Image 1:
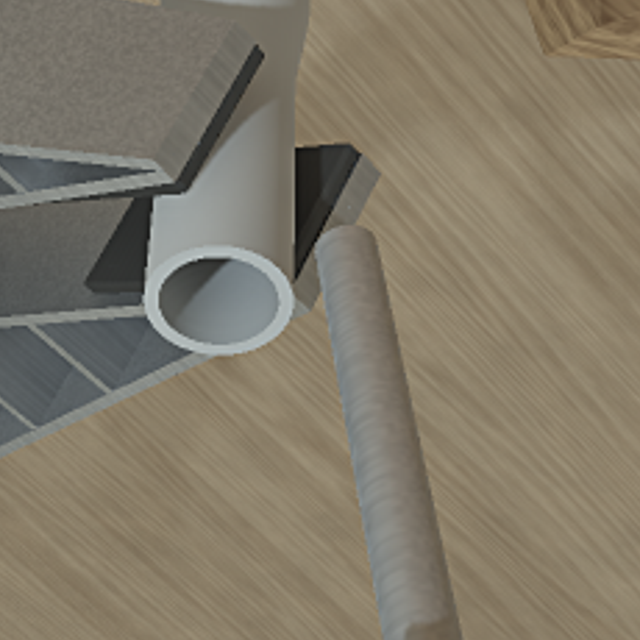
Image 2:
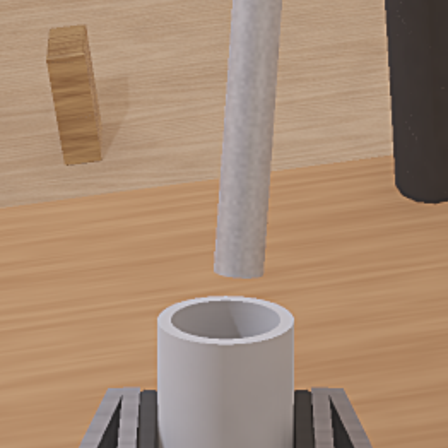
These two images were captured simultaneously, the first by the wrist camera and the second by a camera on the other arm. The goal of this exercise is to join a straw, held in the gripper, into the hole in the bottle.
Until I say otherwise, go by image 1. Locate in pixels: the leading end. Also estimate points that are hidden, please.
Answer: x=346, y=248
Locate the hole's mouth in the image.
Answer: x=218, y=301
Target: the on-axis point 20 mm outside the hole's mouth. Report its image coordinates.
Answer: x=209, y=474
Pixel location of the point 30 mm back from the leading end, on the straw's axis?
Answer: x=399, y=518
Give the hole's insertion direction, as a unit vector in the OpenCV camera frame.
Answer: [-0.02, -0.58, 0.81]
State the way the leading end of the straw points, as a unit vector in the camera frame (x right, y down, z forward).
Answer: [-0.14, -0.58, 0.80]
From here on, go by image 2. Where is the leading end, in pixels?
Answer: x=238, y=272
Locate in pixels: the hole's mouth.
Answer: x=225, y=318
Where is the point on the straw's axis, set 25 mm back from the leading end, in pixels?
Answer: x=254, y=44
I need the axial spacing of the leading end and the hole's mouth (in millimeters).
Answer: 0.5 mm
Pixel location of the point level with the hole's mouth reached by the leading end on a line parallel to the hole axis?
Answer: x=238, y=276
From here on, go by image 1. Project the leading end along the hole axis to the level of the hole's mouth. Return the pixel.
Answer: x=346, y=244
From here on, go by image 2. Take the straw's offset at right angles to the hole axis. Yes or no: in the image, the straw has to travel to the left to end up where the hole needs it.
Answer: Yes
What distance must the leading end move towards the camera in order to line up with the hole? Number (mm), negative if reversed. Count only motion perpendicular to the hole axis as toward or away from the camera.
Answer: 13.1
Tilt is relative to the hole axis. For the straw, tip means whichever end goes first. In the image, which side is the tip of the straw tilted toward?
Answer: Left
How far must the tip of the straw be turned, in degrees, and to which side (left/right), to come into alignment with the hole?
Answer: 4 degrees, right
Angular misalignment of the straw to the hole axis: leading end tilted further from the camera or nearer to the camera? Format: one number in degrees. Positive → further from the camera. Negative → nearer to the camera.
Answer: -5
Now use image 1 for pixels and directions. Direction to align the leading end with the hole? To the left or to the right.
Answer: Left
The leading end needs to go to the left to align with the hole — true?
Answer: Yes
